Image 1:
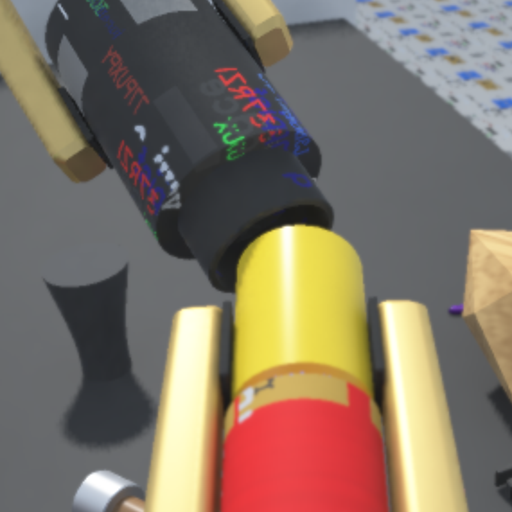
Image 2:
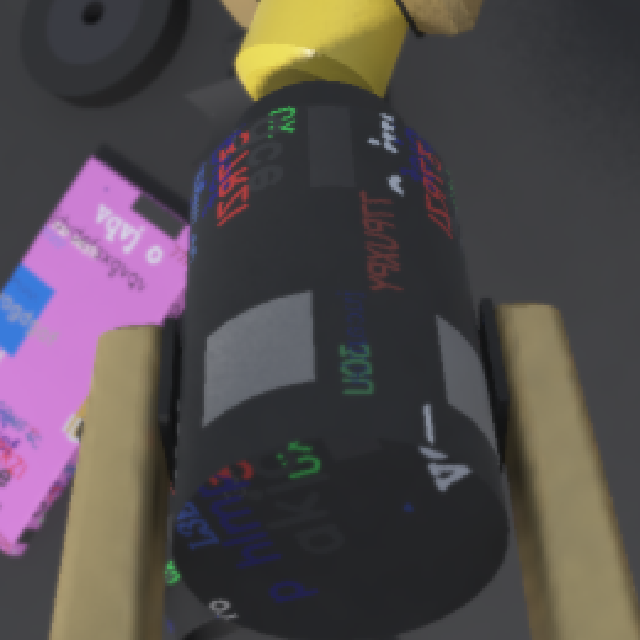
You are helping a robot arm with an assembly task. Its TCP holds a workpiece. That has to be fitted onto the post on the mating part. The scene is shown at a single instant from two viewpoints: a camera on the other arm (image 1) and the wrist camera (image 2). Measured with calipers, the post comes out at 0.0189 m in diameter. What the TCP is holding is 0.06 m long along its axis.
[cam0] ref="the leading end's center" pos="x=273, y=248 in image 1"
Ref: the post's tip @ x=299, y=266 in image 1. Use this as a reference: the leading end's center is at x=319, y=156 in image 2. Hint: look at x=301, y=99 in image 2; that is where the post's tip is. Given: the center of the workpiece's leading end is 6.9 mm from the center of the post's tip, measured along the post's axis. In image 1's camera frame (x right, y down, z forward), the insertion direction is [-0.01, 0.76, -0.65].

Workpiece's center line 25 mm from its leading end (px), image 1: x=202, y=140
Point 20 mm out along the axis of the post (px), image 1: x=297, y=189
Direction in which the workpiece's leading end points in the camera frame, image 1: [0.48, 0.82, -0.32]
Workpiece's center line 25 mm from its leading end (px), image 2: x=327, y=291
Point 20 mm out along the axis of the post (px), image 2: x=249, y=239
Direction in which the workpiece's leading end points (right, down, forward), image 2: [-0.02, -0.78, 0.62]
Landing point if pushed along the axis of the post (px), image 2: x=336, y=109
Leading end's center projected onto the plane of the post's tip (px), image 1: x=273, y=277

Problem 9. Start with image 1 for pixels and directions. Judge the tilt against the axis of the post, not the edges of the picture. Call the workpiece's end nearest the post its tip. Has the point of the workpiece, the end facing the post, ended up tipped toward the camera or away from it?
Away from it

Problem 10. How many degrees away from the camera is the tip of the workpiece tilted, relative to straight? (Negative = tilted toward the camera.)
19°

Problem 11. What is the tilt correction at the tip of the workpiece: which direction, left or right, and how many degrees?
Left, 29°

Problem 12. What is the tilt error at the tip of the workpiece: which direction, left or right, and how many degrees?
Right, 29°

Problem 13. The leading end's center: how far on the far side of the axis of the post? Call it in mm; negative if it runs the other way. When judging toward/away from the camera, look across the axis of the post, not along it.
2.1

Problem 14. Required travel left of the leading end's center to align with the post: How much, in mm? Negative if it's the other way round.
-4.0

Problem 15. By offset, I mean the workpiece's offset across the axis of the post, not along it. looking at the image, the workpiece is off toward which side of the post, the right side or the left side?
the left side

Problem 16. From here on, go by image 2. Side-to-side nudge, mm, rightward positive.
-4.5 mm
